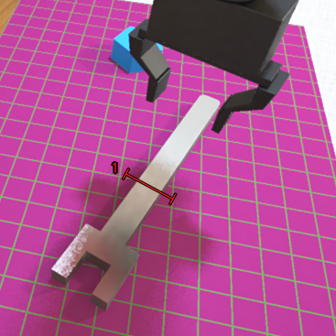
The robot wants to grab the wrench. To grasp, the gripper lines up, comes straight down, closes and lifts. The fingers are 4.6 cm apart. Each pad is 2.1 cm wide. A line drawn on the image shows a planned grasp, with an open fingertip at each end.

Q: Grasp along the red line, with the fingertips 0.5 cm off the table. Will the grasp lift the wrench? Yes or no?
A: Yes
